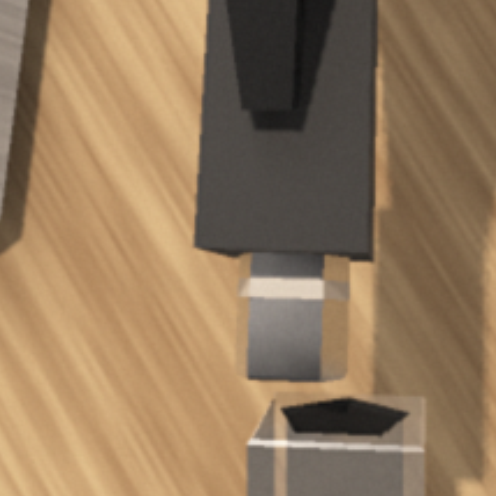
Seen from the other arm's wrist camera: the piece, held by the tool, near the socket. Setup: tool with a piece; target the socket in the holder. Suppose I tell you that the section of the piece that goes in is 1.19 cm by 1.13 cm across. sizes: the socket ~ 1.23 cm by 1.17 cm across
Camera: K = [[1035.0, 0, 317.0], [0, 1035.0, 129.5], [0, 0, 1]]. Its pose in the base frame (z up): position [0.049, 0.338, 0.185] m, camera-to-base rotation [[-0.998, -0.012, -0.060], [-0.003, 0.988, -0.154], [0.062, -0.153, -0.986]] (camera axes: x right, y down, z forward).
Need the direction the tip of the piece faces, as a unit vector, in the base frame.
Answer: [0.03, 1.00, 0.01]
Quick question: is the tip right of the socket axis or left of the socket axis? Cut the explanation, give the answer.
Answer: left
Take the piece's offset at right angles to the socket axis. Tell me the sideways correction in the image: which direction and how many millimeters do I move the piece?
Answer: Right, 6 mm
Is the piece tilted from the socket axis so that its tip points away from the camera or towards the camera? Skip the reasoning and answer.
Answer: towards
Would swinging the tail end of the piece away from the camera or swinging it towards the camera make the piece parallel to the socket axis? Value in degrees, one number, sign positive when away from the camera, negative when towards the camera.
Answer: -11
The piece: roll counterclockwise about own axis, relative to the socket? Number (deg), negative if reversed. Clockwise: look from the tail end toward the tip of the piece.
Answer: 1
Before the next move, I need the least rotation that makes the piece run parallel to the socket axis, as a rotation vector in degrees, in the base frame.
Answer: [-11, 0, 2]
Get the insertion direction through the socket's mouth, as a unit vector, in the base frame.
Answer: [-0.01, 0.98, -0.18]
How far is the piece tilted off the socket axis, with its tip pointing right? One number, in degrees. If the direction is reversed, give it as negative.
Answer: -1
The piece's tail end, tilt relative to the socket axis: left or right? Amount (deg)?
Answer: 1 degree right
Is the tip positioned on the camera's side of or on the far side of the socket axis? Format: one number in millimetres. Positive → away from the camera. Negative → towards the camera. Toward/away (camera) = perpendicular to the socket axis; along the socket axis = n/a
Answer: 1
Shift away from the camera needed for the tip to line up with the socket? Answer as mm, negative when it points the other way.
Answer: -1
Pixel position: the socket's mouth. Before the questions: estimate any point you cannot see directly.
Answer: [342, 416]
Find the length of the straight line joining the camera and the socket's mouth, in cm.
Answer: 11.0 cm
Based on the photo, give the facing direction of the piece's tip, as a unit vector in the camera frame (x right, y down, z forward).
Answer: [-0.03, 0.99, -0.16]
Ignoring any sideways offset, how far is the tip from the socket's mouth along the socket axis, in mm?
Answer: 4 mm
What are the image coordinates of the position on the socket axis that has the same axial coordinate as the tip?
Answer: [343, 379]
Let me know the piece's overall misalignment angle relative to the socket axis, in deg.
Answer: 11
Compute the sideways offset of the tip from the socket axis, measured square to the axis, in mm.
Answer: 6
